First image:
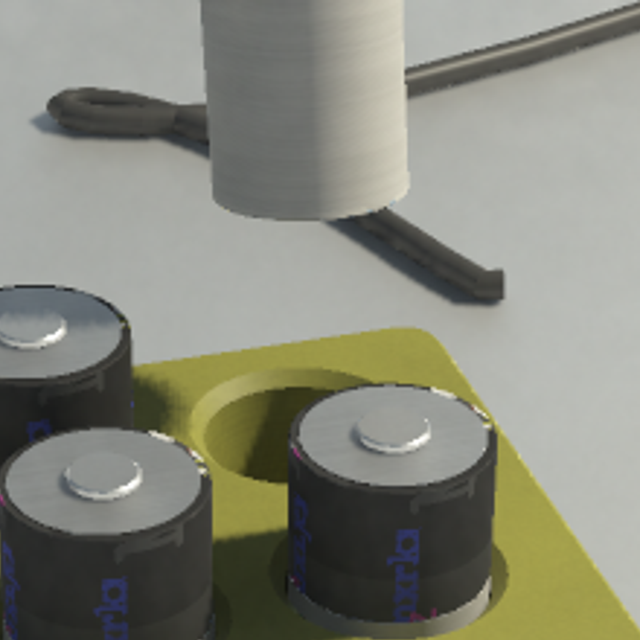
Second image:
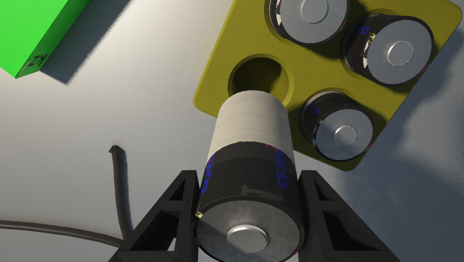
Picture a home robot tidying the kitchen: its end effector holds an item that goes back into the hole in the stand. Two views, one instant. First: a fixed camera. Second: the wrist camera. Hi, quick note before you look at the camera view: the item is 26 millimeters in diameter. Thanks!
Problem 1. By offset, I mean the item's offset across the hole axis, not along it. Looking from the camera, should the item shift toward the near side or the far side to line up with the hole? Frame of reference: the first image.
Near side

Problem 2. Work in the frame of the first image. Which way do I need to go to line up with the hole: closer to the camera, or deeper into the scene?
Closer to the camera.

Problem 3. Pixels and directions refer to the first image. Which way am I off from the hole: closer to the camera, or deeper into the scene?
Deeper into the scene.

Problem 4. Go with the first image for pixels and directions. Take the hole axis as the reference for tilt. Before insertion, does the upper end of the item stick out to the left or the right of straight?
left

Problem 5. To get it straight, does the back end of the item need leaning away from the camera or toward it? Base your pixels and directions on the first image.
Toward the camera

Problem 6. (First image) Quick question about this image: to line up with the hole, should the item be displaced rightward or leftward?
It should be displaced leftward.

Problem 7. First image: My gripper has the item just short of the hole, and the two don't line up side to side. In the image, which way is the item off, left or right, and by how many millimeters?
Right, 0.9 mm
